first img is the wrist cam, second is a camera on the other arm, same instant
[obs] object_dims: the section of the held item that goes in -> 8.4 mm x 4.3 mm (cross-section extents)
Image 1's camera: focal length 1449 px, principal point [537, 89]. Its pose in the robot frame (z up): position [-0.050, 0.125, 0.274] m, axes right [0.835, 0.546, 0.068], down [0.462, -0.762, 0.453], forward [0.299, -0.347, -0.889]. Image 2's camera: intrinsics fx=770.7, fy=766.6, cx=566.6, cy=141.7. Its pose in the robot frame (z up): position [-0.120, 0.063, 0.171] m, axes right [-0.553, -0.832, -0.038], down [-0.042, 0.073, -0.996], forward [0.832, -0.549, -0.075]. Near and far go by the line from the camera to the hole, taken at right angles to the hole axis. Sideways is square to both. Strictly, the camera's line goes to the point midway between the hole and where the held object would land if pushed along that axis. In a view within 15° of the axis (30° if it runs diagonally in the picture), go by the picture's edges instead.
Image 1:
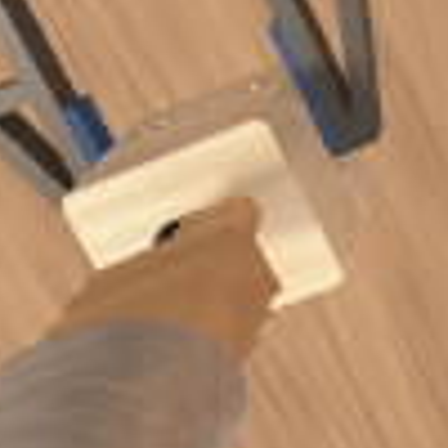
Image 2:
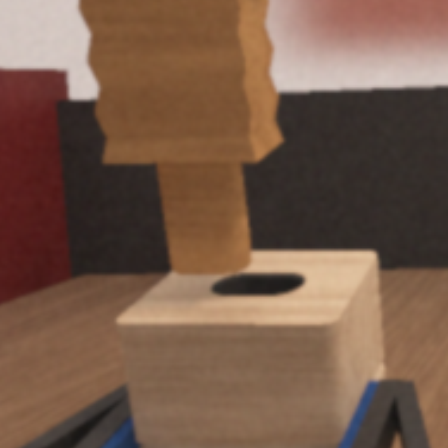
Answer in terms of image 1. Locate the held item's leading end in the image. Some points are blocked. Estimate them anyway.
[223, 221]
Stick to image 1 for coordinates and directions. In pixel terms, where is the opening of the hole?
[202, 240]
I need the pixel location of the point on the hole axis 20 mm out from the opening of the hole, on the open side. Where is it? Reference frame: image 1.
[142, 334]
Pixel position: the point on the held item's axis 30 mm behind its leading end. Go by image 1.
[127, 375]
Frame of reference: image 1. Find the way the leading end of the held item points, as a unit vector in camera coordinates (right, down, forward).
[0.04, -0.31, 0.95]
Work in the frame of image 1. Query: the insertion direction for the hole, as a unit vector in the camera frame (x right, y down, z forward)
[0.04, -0.31, 0.95]
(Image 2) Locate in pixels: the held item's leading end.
[212, 266]
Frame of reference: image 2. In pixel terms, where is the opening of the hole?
[258, 283]
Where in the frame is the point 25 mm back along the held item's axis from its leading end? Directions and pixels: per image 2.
[184, 44]
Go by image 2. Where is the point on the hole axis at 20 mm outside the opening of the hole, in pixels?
[240, 115]
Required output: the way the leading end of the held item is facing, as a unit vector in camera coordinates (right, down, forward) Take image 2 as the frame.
[0.00, 0.97, 0.26]
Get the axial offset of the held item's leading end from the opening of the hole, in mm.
3 mm
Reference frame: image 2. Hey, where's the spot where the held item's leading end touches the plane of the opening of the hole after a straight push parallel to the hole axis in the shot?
[215, 291]
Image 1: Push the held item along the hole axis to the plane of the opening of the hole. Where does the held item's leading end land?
[230, 210]
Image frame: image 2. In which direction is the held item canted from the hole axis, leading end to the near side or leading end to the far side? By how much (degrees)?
0°
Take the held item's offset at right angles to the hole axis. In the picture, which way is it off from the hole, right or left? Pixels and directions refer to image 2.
left
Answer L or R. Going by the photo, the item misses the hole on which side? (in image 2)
L
